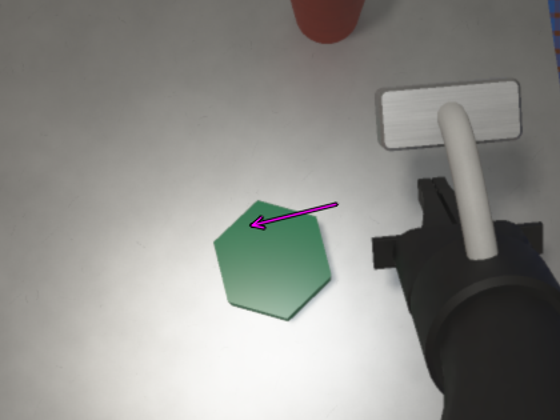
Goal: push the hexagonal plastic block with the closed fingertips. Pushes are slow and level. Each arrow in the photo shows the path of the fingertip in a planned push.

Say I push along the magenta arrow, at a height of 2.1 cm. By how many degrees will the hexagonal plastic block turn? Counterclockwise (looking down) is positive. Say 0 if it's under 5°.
39
